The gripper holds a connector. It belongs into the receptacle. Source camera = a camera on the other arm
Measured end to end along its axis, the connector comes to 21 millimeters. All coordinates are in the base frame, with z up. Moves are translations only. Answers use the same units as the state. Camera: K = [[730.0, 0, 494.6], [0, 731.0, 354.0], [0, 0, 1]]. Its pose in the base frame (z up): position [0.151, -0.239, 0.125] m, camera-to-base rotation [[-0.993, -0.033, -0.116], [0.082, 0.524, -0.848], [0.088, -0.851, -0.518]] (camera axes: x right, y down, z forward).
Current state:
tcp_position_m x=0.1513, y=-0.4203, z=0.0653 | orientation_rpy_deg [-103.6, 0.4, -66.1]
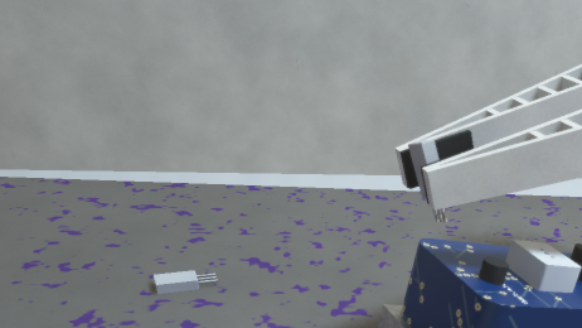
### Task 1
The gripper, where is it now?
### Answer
x=0.1513, y=-0.4203, z=0.0653
